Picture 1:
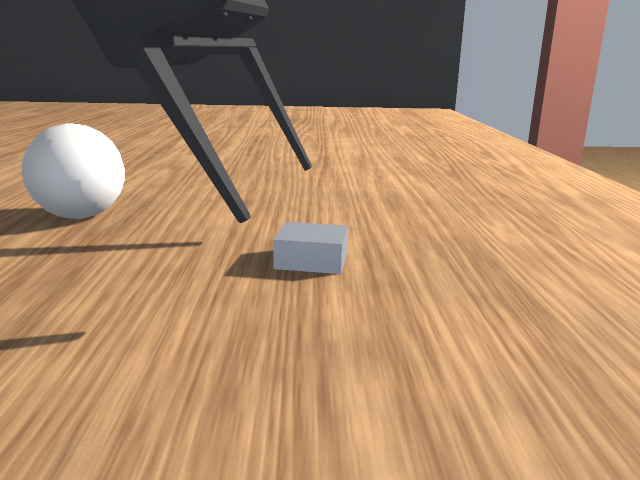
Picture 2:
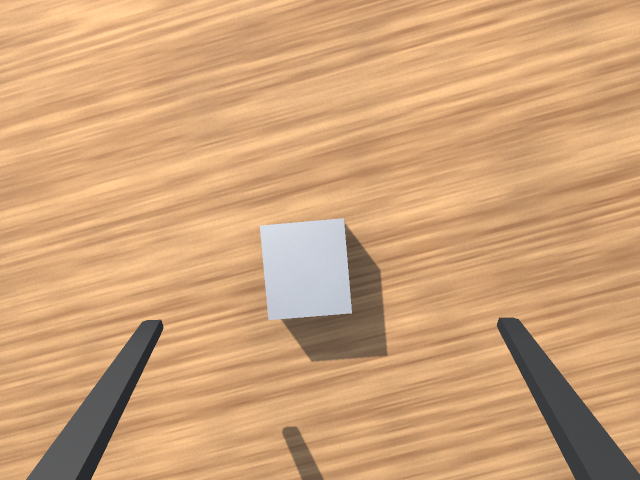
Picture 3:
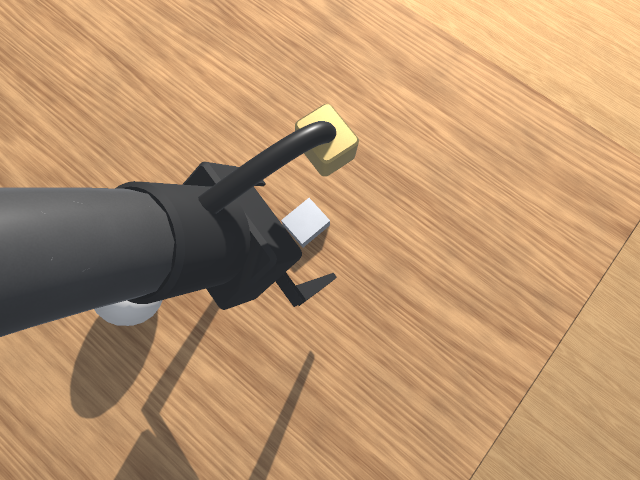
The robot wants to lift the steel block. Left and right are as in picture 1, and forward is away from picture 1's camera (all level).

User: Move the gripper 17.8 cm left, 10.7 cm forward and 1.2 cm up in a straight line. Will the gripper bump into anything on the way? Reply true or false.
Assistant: false
